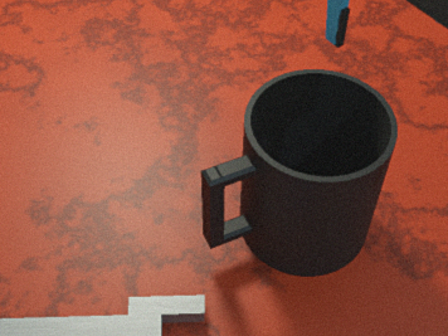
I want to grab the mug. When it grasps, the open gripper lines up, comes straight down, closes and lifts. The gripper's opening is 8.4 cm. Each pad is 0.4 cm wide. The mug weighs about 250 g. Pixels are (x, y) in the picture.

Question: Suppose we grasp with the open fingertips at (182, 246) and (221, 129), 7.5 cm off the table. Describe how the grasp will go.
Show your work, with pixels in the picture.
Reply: Way in: clear.
The fingers overlap it by 1.0 cm from their tips.
They only catch its edge, so the first finger pushes it aside.
Answer: A finger catches its edge, and pushes it aside.
